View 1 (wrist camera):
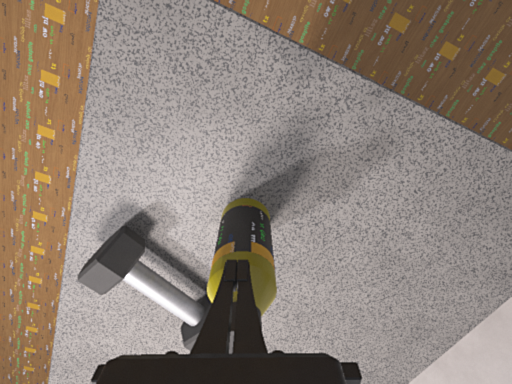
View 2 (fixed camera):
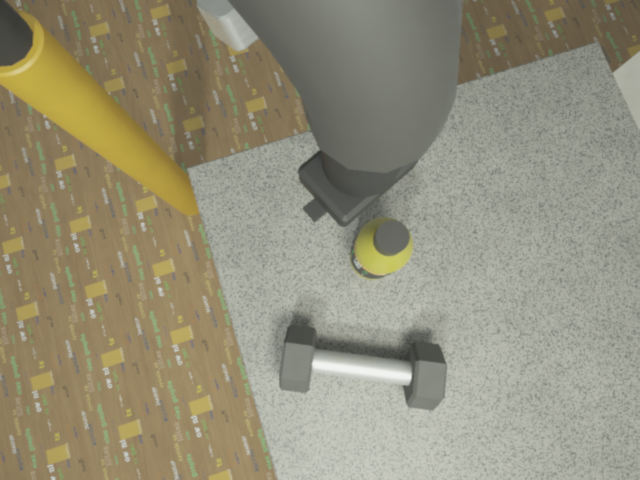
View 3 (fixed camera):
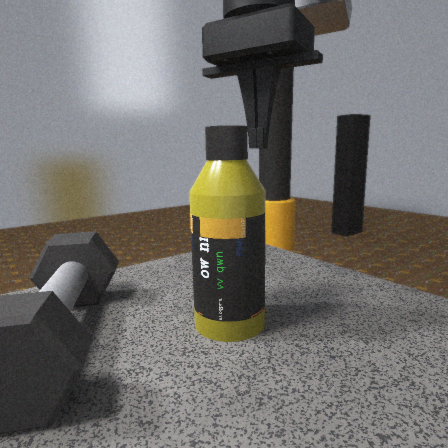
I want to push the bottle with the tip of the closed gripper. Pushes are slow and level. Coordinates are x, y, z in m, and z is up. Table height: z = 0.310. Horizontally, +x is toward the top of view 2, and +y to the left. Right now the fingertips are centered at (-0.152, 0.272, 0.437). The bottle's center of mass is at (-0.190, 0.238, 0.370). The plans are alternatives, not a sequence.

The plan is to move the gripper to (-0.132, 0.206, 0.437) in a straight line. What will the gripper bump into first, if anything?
Nothing

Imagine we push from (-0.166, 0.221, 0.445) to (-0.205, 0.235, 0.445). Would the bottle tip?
Yes
